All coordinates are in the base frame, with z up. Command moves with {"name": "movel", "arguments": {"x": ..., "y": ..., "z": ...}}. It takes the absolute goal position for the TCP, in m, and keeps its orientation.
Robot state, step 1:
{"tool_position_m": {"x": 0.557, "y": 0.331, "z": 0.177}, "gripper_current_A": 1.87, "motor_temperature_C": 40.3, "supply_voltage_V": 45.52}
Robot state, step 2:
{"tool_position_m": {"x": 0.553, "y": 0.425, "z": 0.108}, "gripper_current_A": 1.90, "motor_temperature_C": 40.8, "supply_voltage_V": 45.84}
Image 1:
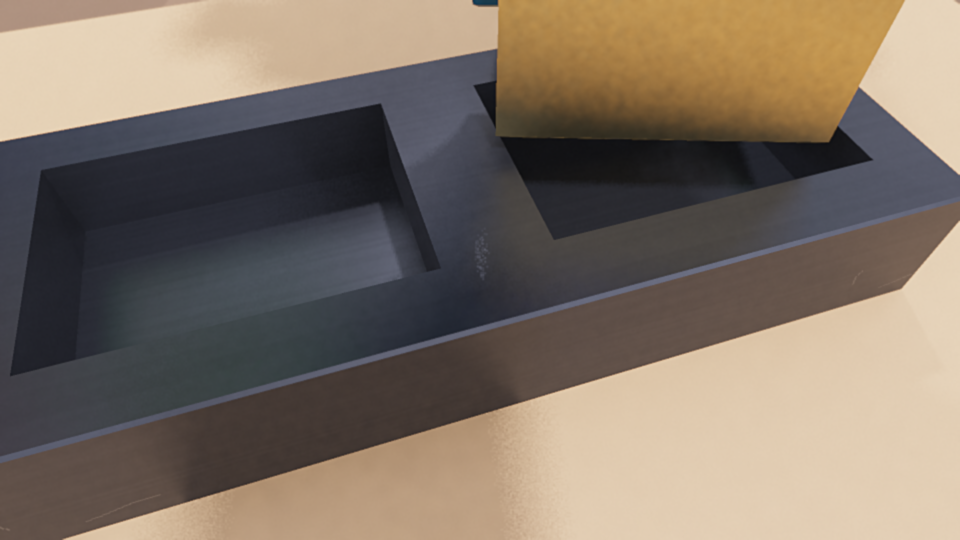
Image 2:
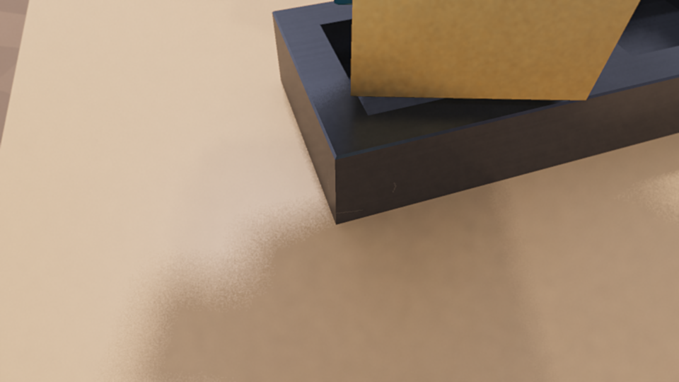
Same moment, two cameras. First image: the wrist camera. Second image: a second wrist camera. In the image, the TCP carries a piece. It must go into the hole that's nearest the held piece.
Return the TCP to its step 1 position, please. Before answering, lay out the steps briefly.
Now at {"x": 0.553, "y": 0.425, "z": 0.108}
Move by {"x": 0.004, "y": -0.094, "z": 0.069}
x: 0.553 + 0.004 = 0.557
y: 0.425 - 0.094 = 0.331
z: 0.108 + 0.069 = 0.177
Answer: {"name": "movel", "arguments": {"x": 0.557, "y": 0.331, "z": 0.177}}

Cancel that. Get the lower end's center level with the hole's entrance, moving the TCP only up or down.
{"name": "movel", "arguments": {"x": 0.553, "y": 0.425, "z": 0.106}}
